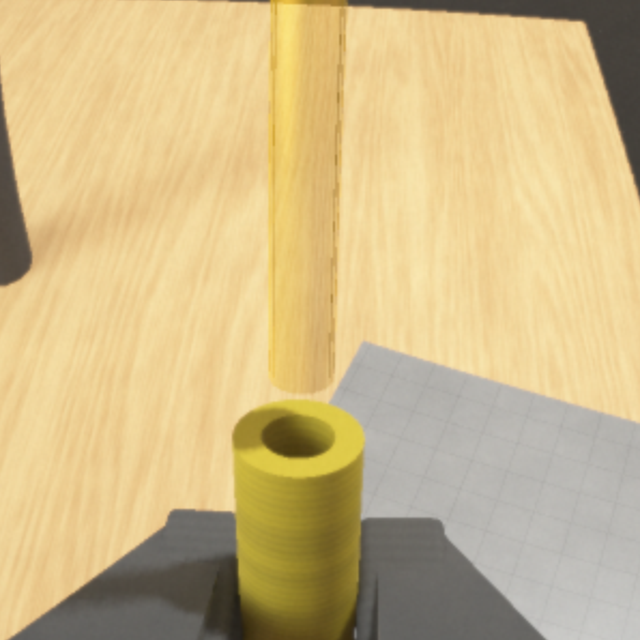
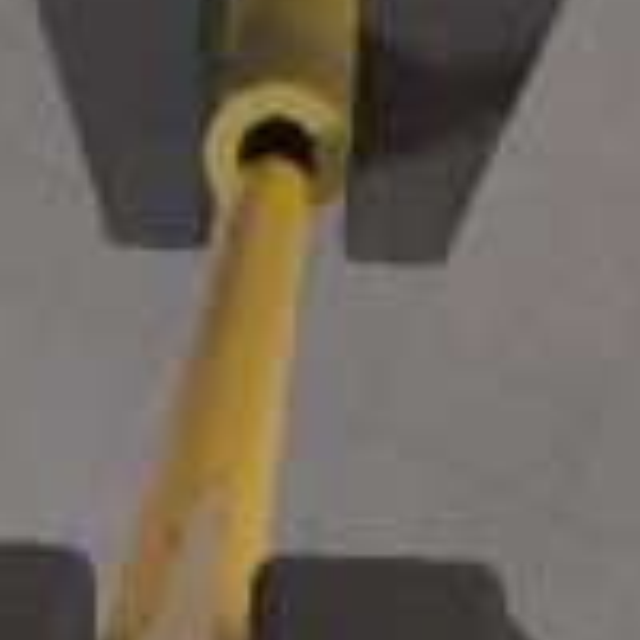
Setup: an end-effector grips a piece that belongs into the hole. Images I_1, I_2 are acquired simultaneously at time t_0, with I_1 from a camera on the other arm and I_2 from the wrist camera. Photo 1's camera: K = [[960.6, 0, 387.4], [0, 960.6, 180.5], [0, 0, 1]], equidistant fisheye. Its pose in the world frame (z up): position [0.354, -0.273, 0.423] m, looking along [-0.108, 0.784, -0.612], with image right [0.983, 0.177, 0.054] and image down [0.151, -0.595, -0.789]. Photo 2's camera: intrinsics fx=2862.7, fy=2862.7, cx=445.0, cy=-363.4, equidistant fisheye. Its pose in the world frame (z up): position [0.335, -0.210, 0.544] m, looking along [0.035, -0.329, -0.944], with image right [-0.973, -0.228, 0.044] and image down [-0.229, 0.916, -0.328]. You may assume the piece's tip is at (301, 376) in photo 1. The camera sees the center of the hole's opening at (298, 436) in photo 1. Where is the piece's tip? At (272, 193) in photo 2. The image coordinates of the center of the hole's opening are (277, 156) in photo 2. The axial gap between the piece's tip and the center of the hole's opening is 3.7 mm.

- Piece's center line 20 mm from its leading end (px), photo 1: (306, 80)
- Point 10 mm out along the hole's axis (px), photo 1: (299, 304)
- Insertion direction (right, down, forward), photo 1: [-0.05, 0.93, 0.36]
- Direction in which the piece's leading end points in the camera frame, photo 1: [-0.05, 0.93, 0.36]
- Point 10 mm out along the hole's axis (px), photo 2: (272, 180)
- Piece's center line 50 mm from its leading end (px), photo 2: (235, 369)
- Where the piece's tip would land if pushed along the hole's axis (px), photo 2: (274, 184)
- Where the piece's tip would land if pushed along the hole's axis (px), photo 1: (301, 421)
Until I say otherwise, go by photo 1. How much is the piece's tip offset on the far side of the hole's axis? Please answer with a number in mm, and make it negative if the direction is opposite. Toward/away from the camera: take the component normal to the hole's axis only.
2
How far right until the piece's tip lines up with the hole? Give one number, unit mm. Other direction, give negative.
0
